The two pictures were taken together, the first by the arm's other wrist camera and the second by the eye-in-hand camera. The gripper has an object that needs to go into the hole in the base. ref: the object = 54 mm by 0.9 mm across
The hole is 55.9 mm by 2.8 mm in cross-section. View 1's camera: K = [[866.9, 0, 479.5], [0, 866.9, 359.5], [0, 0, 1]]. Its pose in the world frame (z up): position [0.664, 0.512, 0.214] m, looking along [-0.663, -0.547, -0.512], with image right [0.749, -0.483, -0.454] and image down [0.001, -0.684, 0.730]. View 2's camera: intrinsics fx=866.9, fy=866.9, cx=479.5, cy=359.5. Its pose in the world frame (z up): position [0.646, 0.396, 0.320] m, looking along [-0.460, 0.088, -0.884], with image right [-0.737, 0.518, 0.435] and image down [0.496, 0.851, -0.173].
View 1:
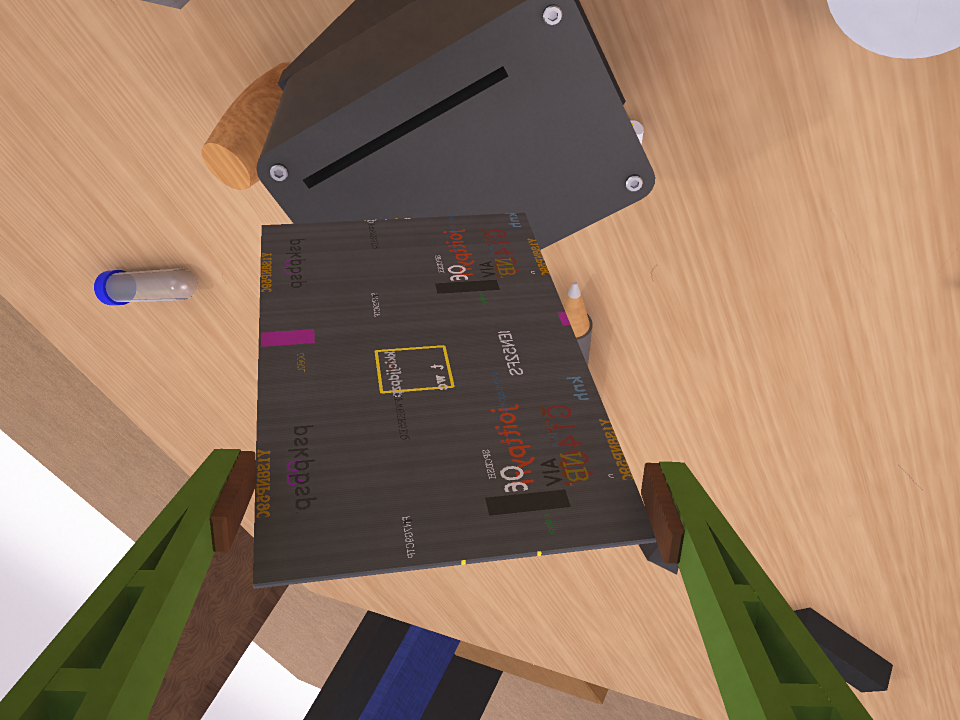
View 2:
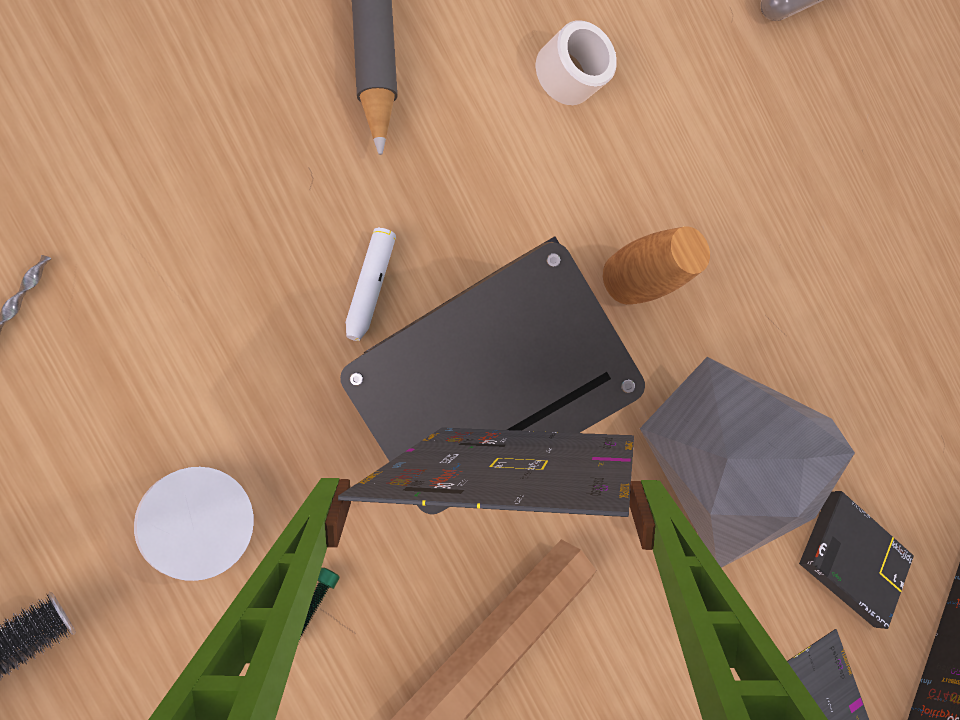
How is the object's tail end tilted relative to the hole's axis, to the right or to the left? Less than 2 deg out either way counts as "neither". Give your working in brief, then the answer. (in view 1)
Leading end at (396, 220)
50 mm back along its center line: (427, 381)
If it were straight, that would be at (388, 368)
The difference has a component of 39.9 px to the right
At about 6.22 px/mm, that's 39.9 / 6.22 = 6.4 mm
Its tail end leans asin(6.4 / 50) = 7° that way, so its leading end points to the left
=> right
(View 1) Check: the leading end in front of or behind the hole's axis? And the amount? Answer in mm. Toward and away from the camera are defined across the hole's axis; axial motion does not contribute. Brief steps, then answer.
Leading end at (396, 220), hole at (402, 129)
Gap along the axis ≈ 37.9 mm
Pushed straight in, it lands at (400, 145)
Its miss has a component of 16.0 px away from the viewer
Scale that way ≈ 3.98 px/mm
Offset = 16.0 / 3.98 = 4.0 mm
=> 4.0 mm behind
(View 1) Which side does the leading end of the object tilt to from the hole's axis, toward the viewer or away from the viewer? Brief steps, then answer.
If it were straight, the object would be seen about 28° from end-on
It's seen about 32° from end-on
Its tail end leans 32 - 28 = 4° away from the viewer, so its leading end points toward the viewer
=> toward
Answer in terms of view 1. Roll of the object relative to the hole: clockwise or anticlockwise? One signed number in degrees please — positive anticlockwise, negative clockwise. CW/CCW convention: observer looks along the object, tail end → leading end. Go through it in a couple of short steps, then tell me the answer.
Across its leading end, its midline runs from (268, 226) to (518, 214)
Matched to the hole, that would run from (293, 279) to (504, 157)
So it's rolled about 31° clockwise
=> -31
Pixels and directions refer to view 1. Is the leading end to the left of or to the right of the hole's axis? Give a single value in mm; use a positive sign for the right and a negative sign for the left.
-0.3
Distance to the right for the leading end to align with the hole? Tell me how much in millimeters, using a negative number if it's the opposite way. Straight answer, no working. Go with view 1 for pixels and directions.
0.3
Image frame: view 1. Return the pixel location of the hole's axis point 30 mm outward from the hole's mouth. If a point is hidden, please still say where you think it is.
(399, 185)
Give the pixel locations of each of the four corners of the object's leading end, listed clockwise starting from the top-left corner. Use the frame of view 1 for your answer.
(268, 224), (518, 212), (517, 216), (269, 228)
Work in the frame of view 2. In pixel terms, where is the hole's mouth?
(533, 418)
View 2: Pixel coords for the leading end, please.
(536, 432)
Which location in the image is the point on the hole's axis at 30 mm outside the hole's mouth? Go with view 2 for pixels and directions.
(533, 440)
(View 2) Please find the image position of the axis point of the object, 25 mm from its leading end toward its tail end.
(523, 448)
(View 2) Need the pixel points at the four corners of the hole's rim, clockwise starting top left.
(458, 457), (606, 371), (611, 378), (462, 464)
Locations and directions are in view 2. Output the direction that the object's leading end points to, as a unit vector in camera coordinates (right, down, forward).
[0.19, -0.07, 0.98]
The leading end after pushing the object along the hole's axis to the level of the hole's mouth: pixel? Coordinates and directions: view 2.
(535, 406)
